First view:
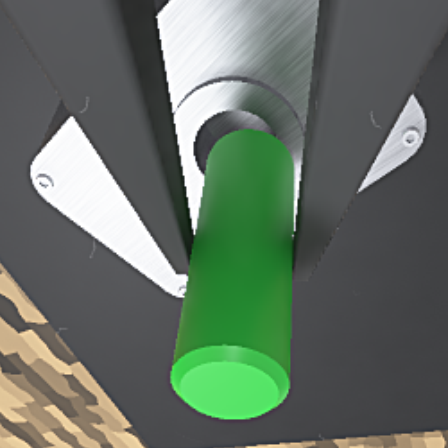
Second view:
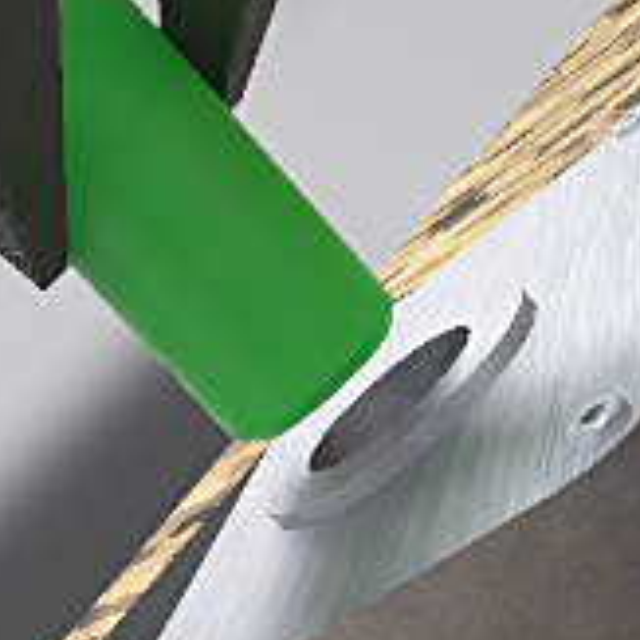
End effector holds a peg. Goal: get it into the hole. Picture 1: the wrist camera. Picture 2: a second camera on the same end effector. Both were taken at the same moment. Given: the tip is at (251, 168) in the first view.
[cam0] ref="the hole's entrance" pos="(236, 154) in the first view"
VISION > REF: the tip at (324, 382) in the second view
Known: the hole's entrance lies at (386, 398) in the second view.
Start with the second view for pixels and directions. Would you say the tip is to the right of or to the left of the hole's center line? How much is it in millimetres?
3.8 mm left
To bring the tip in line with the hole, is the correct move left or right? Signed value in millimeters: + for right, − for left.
3.8
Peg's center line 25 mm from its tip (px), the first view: (245, 231)
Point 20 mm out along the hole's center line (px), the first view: (231, 201)
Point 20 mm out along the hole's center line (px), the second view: (265, 264)
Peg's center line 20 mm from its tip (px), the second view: (199, 245)
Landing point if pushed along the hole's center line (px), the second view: (362, 424)
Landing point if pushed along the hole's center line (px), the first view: (252, 154)
